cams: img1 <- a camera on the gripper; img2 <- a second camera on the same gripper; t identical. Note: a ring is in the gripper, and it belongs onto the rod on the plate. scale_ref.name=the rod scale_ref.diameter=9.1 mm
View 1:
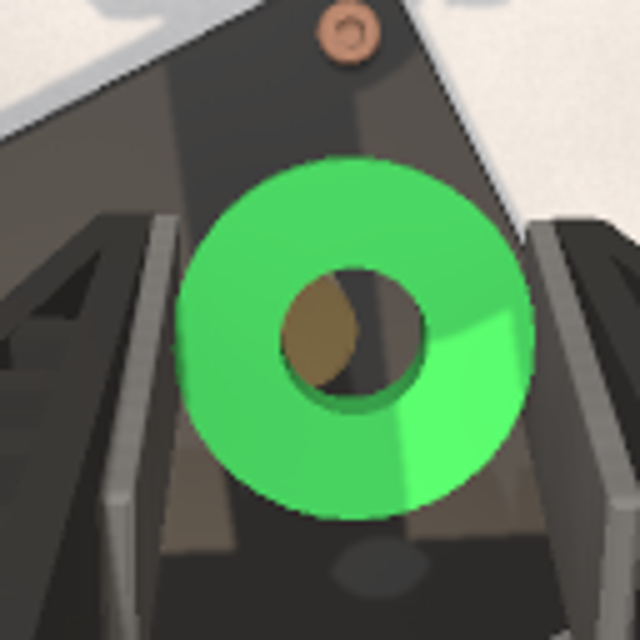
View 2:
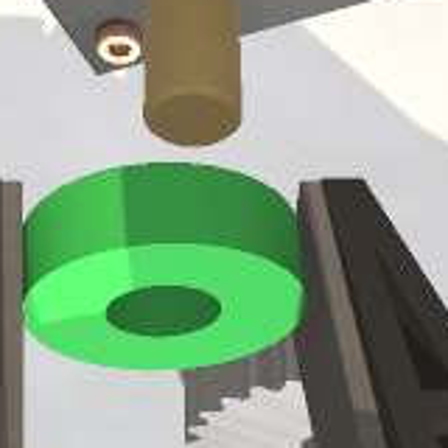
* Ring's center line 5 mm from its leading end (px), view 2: [161, 283]
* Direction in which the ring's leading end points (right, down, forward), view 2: [0.00, -0.80, 0.60]
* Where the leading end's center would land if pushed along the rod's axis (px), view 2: [158, 135]
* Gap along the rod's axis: 10.7 mm
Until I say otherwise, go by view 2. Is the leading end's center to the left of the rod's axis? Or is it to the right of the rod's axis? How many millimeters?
Left, 3.1 mm
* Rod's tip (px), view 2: [192, 121]
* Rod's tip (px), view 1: [297, 333]
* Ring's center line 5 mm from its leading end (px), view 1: [352, 336]
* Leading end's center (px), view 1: [351, 328]
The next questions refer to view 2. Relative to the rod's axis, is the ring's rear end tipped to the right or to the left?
Right
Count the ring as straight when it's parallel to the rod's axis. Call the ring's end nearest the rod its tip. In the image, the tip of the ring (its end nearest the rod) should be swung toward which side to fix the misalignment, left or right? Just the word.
right
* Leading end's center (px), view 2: [157, 232]
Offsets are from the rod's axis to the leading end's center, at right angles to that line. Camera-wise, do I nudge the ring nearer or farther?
nearer
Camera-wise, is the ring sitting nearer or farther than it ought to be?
farther
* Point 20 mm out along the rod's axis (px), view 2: [194, 312]
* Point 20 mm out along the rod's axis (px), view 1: [320, 392]
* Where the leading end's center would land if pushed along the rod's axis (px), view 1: [336, 301]
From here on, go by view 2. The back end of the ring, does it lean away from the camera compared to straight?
Yes
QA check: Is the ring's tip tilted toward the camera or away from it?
The tip is tilted 5° toward the camera.
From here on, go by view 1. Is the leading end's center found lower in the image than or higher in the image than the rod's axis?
Higher
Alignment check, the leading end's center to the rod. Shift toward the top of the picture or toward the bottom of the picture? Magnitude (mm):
Down, 2.4 mm
